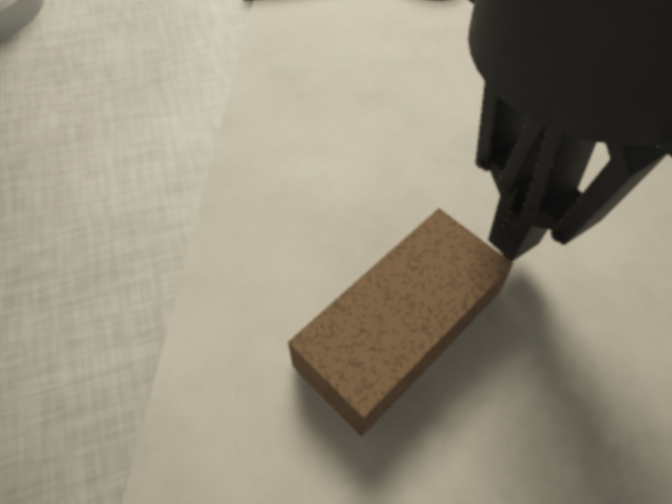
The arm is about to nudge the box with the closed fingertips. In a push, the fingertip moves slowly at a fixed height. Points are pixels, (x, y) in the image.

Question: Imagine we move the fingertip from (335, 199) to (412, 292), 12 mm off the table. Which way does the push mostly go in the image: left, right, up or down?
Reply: down

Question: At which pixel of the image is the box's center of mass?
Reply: (402, 315)

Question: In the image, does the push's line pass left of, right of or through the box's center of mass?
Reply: Right of it

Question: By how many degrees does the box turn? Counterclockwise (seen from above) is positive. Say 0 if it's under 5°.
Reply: -19
